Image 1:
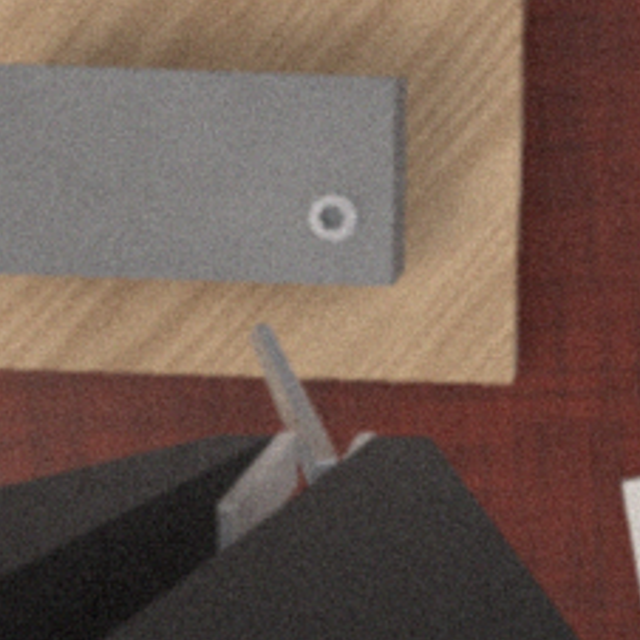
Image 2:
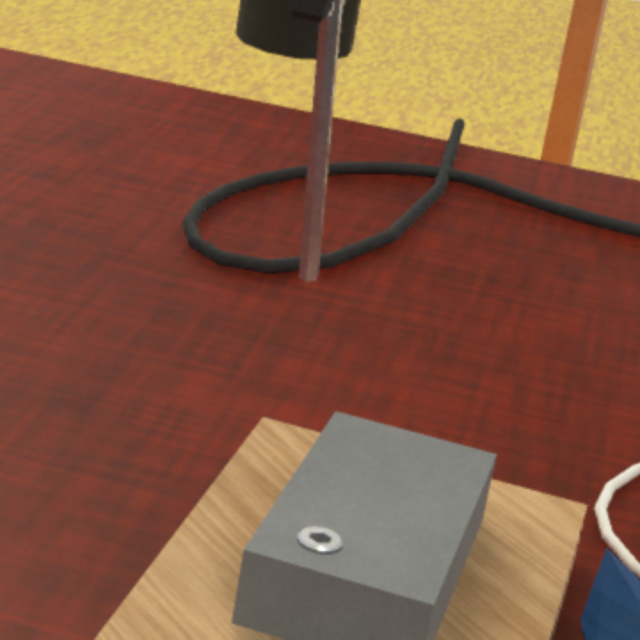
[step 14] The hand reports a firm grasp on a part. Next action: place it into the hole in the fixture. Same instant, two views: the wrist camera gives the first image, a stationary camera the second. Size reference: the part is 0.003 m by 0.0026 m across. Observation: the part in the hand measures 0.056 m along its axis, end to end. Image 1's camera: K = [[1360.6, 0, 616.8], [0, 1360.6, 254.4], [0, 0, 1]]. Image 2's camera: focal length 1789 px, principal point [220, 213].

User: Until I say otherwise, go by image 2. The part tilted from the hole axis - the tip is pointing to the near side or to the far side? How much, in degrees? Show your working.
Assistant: If it were straight, the part would be seen about 69° from end-on
It's seen about 52° from end-on
Its tail end leans 69 - 52 = 17° to the near side, so its tip points to the far side
Answer: far side, 17 degrees
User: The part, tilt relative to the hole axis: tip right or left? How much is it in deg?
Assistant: right, 4 degrees
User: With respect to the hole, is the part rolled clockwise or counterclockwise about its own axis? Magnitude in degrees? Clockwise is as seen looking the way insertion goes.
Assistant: Unclear from this view: somewhere between 14 degrees clockwise and 18 degrees counterclockwise. I'd look again from closer, or from another side.
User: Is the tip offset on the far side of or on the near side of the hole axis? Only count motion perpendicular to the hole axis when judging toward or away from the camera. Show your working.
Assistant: Image 2: tip at [308, 276], hole at [320, 536]
Image 1: tip at [262, 334], hole at [331, 217]
Let g be the gap along the axis, d the offset away from image 2's camera, and s the offset to the right in image 2
s ≈ -8.7 mm
In image 2 it looks 37.4 mm out along the axis: 0.88 g + 0.48 d + 0.01 s = 37.4
In image 1 it looks 13.4 mm out along the axis: 0.22 g + 0.91 d - 0.34 s = 13.4
Solving: g = 41.9 mm, d = 1.4 mm
Answer: far side
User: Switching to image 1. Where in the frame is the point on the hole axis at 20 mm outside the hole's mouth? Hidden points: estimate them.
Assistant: [301, 234]
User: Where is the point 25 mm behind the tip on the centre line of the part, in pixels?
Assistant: [284, 385]
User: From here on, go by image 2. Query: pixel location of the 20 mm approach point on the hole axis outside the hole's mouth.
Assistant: [341, 422]
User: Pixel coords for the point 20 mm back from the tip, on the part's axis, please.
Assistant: [317, 167]
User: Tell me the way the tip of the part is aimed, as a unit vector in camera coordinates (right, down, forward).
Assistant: [-0.04, 0.80, 0.60]
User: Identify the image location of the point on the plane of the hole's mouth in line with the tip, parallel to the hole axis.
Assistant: [266, 521]
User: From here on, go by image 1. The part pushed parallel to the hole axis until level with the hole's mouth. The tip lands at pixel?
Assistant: [331, 278]
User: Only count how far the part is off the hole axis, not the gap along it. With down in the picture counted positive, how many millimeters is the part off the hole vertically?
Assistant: 8.8 mm
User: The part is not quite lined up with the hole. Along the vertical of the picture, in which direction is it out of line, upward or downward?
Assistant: Downward
